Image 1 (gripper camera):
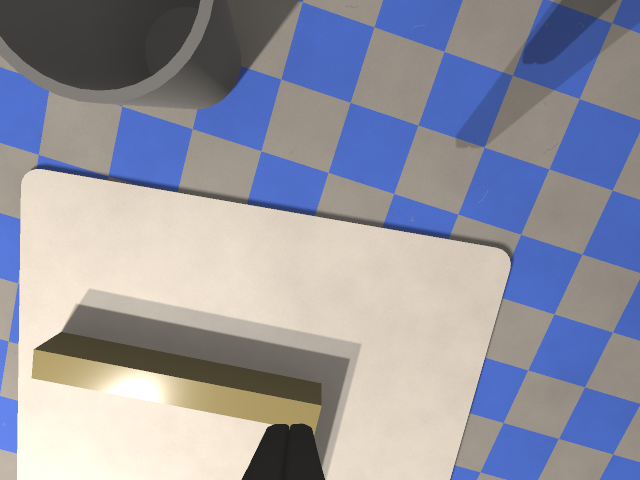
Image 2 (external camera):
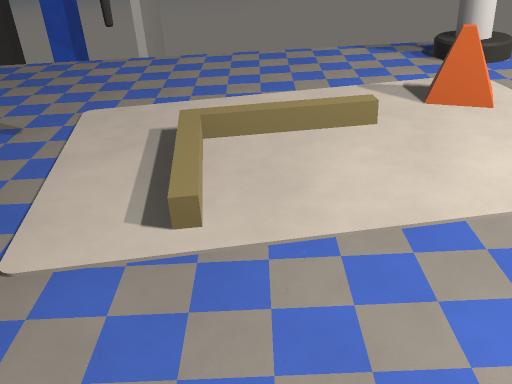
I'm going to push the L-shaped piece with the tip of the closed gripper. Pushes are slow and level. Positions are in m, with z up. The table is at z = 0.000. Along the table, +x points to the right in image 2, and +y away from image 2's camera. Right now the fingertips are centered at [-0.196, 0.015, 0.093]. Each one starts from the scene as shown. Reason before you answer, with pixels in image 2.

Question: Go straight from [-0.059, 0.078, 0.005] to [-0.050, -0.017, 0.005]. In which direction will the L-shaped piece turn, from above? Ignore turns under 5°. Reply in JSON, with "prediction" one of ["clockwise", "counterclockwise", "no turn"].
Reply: Center of mass: [242, 135]
Path: [296, 106] to [319, 146]
Looking along the push, its line passes 0.055 m left of the center of mass.
Pushing on the left turns it clockwise.
Answer: {"prediction": "clockwise"}

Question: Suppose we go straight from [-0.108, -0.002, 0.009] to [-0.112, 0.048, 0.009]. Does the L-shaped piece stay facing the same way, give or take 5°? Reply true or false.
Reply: Center of mass: [242, 135]
Path: [240, 137] to [236, 116]
Looking along the push, its line passes 0.001 m left of the center of mass.
That leaves almost no lever to turn it.
Answer: true

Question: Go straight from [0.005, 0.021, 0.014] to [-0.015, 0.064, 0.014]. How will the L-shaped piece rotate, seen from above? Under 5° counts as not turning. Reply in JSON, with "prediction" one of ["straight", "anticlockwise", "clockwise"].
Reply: Center of mass: [242, 135]
Path: [383, 113] to [348, 98]
Looking along the push, its line passes 0.110 m right of the center of mass.
Pushing on the right turns it counterclockwise.
Answer: {"prediction": "anticlockwise"}
